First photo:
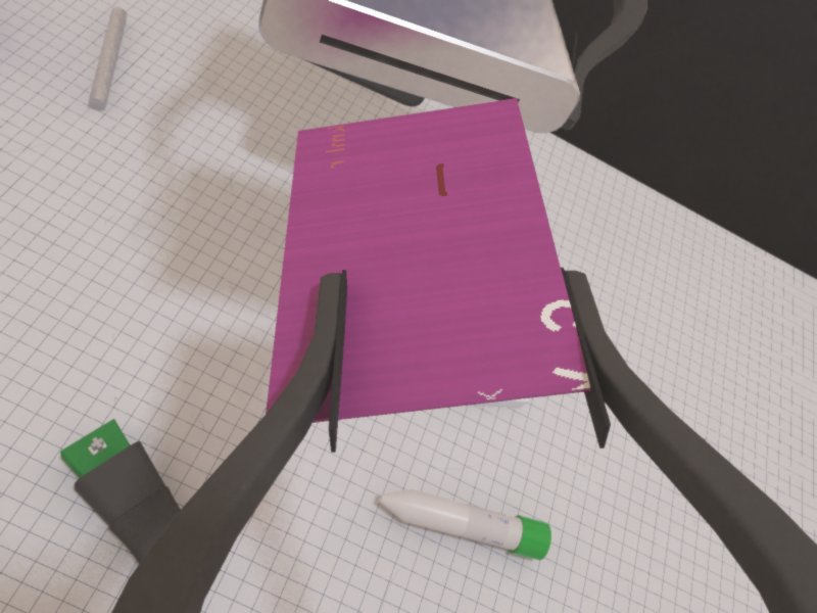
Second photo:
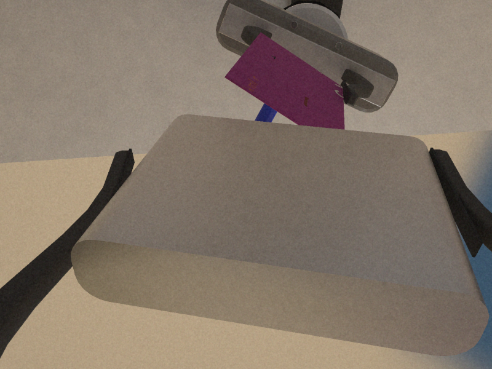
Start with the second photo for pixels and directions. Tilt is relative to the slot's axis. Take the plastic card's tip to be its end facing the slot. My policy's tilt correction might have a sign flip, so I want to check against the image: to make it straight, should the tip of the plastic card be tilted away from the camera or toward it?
The tip should be tilted away from the camera.
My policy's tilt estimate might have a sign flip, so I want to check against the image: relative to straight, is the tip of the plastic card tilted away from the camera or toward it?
The tip is tilted toward the camera.
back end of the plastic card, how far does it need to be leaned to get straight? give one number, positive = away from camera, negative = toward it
-3°
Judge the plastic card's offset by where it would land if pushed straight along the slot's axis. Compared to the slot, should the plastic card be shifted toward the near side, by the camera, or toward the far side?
Toward the far side, 1.4 mm.
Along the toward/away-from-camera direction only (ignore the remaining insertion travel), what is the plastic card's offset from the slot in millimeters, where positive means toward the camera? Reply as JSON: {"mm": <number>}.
{"mm": 1.4}
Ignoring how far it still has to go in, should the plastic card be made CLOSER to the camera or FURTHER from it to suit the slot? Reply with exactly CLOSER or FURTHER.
FURTHER
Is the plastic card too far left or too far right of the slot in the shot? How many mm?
Left, 4.6 mm
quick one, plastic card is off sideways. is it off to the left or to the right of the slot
to the left
